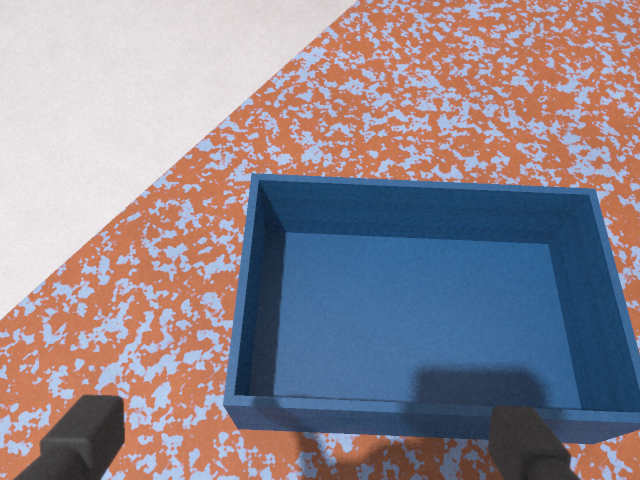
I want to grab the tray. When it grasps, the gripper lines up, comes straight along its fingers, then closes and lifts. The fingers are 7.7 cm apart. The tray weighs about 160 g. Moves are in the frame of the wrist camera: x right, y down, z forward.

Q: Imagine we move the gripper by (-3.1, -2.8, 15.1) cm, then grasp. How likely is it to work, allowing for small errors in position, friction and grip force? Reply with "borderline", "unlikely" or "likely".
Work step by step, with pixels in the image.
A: Open fingertips: (174, 260) and (329, 264)
Their height above the table: 3.3 cm
Way in: clear.
The fingers overlap it by 3.0 cm from their tips.
Width at the pads: 0.3 cm
Once gripped, the pads press on it head-on.
Weight: about 160 g
Center of mass: (416, 312)
The pads can hold that.
Answer: likely

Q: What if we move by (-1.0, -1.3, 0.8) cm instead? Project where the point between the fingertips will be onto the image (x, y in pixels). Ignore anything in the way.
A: (266, 352)

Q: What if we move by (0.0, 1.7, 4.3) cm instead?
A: (311, 429)

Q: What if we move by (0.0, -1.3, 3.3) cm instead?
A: (310, 335)

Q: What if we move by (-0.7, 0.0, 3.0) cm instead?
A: (283, 384)

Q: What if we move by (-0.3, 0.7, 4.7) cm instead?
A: (302, 393)

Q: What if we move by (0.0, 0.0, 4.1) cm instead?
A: (311, 375)

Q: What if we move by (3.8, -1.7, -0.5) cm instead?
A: (494, 347)

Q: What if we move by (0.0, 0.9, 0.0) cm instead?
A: (307, 466)
